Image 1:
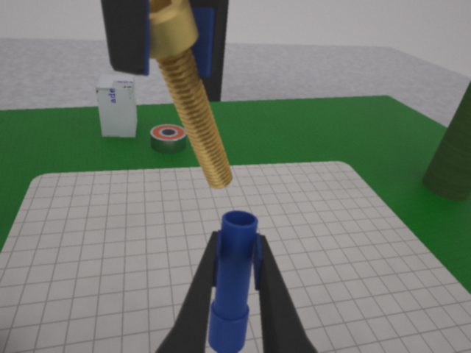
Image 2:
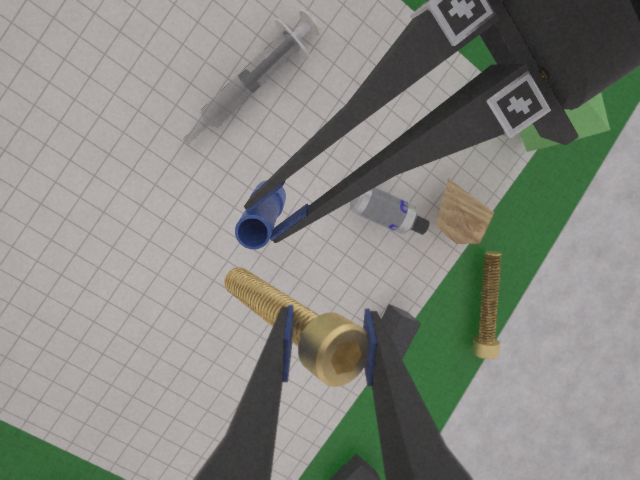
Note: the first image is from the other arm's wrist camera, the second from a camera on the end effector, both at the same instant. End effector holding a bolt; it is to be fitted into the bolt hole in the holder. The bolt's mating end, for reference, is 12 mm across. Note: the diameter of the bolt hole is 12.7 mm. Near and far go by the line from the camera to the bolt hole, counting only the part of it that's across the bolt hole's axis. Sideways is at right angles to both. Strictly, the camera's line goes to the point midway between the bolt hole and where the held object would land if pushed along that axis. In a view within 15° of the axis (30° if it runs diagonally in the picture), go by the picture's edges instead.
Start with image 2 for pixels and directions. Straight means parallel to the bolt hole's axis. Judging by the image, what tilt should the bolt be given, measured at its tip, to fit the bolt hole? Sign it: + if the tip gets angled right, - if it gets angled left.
28°
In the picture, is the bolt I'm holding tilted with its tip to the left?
Yes
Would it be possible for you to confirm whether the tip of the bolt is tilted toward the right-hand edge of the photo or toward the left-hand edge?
It is tilted toward the left-hand edge.
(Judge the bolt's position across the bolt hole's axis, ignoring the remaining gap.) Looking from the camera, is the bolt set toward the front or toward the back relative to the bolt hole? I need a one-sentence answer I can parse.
It is set toward the back.
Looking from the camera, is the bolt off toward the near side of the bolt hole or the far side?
Far side
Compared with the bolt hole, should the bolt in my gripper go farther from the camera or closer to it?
It should go closer to the camera.
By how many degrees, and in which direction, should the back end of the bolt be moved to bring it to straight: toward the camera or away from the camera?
20°, away from the camera
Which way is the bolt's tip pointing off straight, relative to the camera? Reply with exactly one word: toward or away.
away
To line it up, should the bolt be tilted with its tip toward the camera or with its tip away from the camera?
Tilt it 20° with its tip toward the camera.
